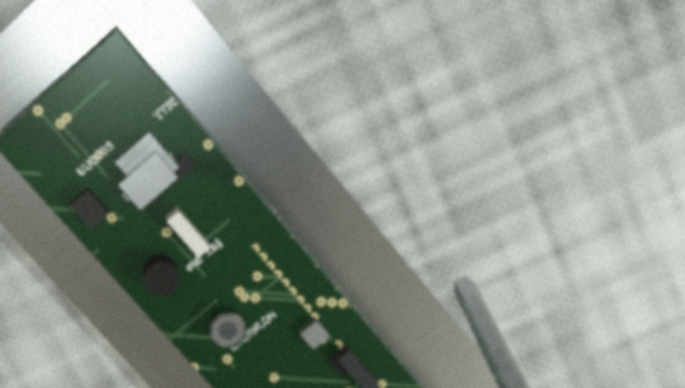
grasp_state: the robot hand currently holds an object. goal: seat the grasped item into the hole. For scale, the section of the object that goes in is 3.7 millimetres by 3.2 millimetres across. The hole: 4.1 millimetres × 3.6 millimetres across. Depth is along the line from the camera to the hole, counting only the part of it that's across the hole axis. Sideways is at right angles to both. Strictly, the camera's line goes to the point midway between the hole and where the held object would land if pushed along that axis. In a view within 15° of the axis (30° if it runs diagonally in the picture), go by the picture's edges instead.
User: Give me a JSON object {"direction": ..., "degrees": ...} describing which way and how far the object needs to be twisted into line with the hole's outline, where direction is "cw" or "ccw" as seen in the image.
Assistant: {"direction": "ccw", "degrees": 15}
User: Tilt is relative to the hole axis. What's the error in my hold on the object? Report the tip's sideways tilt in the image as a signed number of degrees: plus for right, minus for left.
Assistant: 7°
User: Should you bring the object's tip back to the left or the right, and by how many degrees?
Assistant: The left, 7°
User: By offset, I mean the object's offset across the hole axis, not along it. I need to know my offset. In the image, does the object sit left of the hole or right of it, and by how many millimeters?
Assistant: Right of it, 39.5 mm
